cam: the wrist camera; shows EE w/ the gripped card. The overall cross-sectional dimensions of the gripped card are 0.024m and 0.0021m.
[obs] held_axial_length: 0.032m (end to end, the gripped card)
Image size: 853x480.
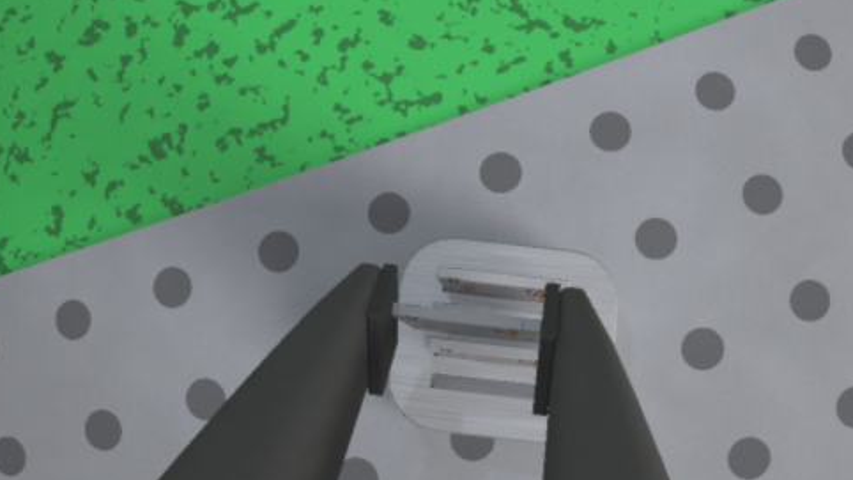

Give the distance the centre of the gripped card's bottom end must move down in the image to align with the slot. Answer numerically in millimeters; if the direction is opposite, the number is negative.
11
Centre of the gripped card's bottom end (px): [477, 331]
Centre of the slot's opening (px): [494, 387]
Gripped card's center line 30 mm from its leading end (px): [466, 318]
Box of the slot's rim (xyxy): [430, 372, 559, 402]
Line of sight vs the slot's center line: 2°
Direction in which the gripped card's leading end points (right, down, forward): [-0.01, 0.38, 0.92]
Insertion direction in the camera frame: [-0.02, 0.38, 0.92]
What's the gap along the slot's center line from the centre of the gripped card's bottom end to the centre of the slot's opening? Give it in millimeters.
Can't tell exactly when looking along the axis: about 2 to 23 mm. A look from the side would settle it.
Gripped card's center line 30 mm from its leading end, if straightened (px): [467, 318]
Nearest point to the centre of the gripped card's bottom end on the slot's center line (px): [493, 387]
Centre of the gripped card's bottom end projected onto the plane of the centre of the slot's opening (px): [478, 333]
